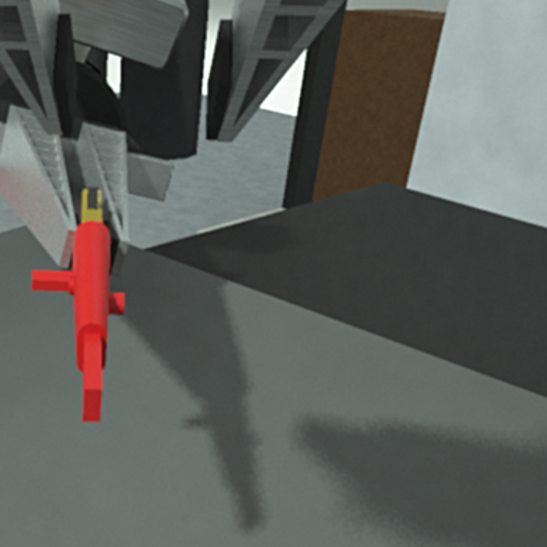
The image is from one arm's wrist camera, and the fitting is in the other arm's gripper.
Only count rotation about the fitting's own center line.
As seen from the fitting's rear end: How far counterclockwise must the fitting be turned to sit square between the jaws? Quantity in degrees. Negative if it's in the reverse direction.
13
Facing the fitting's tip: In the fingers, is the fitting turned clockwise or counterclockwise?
Counterclockwise
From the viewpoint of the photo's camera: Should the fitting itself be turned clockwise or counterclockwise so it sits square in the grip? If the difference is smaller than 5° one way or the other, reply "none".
Clockwise
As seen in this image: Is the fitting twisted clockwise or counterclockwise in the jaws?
Counterclockwise
